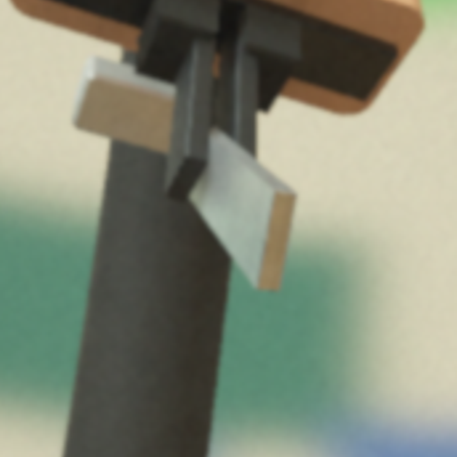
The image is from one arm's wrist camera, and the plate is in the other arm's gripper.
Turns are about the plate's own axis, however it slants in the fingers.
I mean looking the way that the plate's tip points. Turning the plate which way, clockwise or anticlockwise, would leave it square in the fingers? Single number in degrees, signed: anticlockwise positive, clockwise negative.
+8

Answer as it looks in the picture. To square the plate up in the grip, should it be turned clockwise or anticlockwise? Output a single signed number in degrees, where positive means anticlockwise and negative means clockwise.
-8

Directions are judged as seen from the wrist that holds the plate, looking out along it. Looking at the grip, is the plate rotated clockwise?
yes
